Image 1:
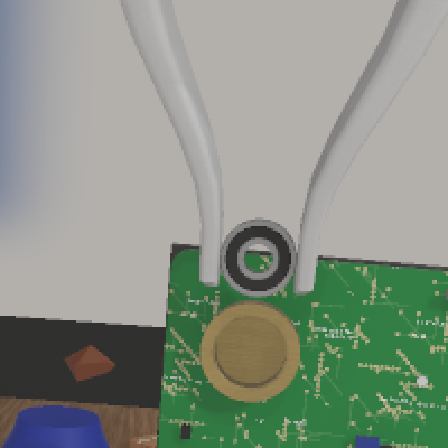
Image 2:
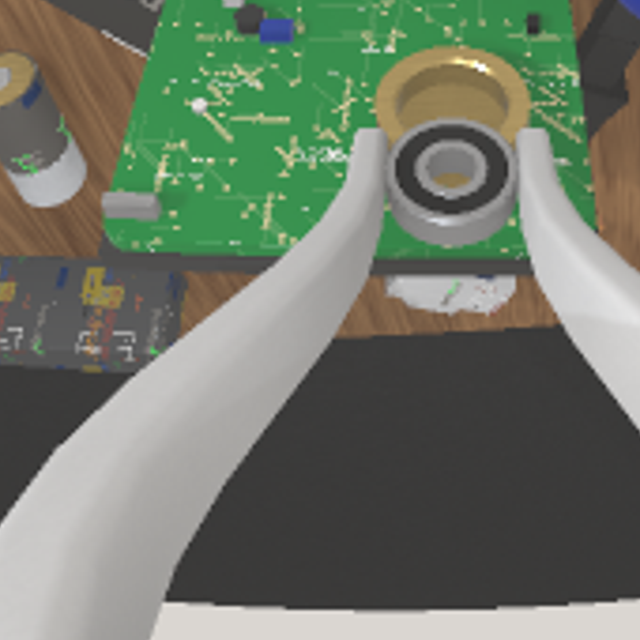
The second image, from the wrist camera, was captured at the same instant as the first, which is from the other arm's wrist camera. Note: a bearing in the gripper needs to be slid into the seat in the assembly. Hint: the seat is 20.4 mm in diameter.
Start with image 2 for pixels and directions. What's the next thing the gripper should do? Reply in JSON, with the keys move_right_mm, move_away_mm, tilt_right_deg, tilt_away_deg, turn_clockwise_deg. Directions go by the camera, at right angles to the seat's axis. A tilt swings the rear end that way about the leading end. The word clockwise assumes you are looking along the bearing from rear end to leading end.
{"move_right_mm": 0.1, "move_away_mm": 28.5, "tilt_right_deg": 0, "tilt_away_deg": 0, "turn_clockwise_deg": 0}
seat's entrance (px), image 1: [249, 353]
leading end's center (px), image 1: [258, 256]
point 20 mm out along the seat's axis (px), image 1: [246, 367]
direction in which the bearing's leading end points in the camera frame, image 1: [0.14, -0.22, 0.97]
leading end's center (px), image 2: [451, 192]
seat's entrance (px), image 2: [452, 101]
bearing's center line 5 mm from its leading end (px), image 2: [451, 172]
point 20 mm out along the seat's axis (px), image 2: [452, 21]
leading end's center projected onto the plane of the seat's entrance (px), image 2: [451, 230]
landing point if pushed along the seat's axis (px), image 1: [260, 253]
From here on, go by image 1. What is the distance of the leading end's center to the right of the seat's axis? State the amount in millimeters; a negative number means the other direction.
2.2
